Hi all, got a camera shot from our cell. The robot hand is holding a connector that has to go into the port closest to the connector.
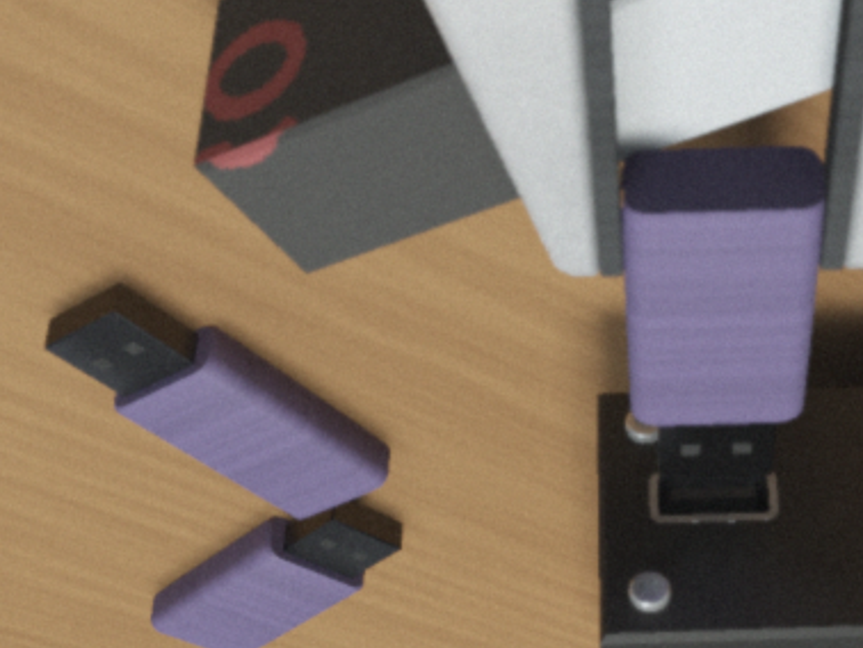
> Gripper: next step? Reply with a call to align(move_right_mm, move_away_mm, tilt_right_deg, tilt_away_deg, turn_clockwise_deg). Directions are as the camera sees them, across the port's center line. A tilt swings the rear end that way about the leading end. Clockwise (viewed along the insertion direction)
align(0.0, -0.1, 0, 0, 0)

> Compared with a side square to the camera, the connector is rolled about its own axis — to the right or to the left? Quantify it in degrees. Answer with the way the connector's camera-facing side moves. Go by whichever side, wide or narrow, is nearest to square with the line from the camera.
4° right

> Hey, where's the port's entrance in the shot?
(713, 495)

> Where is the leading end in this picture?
(714, 460)

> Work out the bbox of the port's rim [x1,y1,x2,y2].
[657, 475, 770, 516]

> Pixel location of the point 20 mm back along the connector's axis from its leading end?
(717, 347)

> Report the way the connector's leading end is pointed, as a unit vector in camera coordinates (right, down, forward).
[0.00, 0.48, 0.87]

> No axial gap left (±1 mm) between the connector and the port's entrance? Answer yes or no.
No

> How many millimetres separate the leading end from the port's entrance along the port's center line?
7 mm

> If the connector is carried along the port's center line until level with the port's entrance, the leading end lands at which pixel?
(713, 495)
